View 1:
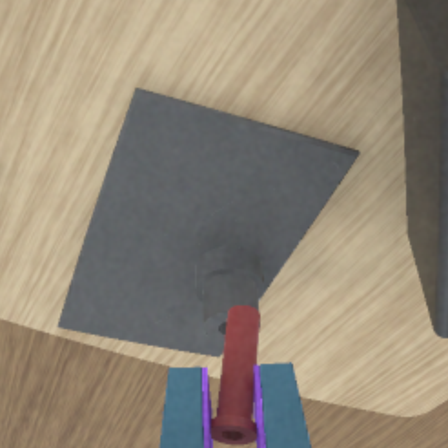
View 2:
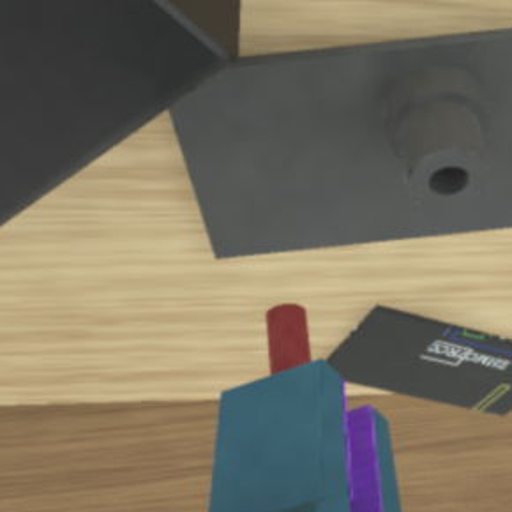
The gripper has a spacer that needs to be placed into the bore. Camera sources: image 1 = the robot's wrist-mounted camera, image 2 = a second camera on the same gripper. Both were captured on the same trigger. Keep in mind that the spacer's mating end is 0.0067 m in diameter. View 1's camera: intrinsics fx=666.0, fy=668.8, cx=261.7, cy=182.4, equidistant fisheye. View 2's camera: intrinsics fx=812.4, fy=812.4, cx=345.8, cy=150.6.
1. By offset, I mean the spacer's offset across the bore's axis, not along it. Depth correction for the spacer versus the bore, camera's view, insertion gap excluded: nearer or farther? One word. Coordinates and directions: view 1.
farther

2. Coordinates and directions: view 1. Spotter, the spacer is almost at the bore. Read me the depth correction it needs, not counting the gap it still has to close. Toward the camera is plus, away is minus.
-31.1 mm

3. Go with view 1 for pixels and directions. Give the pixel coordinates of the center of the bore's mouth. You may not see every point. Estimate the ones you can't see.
(231, 328)

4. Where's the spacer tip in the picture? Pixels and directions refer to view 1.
(244, 314)

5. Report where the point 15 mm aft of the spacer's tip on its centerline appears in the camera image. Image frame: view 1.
(237, 378)

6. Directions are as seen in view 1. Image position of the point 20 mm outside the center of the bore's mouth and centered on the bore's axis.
(235, 397)

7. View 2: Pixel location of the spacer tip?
(285, 313)

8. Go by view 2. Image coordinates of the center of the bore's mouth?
(449, 180)

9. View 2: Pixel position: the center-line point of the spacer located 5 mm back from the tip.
(288, 341)

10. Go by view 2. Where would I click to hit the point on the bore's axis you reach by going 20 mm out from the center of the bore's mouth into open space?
(469, 274)

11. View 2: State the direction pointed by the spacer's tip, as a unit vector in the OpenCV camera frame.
[-0.13, -0.77, 0.62]

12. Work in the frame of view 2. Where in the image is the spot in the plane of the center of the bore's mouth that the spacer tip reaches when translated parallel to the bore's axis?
(284, 234)

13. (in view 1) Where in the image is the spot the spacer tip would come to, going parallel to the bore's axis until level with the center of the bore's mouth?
(240, 251)
